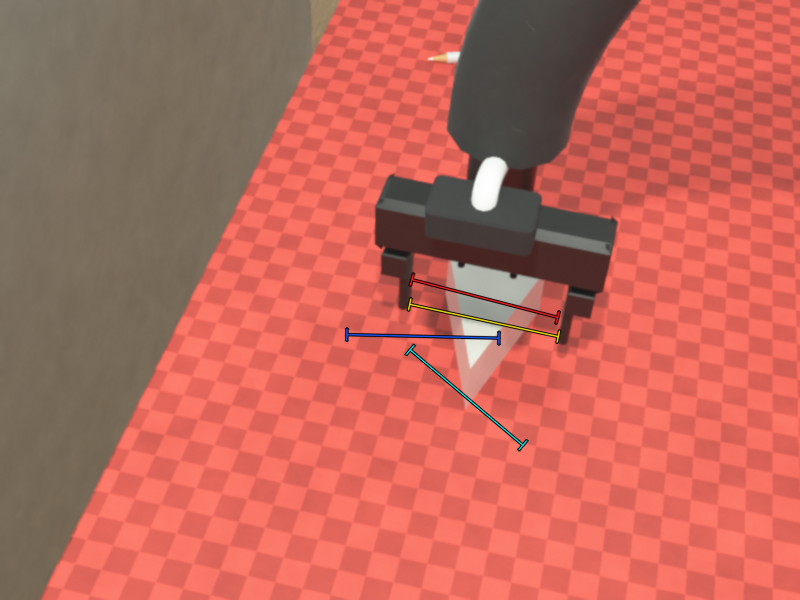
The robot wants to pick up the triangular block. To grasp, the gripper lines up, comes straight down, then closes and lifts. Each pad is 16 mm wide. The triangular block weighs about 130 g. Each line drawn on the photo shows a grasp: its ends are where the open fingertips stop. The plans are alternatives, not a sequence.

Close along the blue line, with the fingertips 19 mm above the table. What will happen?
A finger hits the triangular block on the way in.

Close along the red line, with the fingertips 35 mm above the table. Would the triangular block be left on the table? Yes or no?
No

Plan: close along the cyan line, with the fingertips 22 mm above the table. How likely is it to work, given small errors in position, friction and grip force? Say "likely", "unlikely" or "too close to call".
unlikely
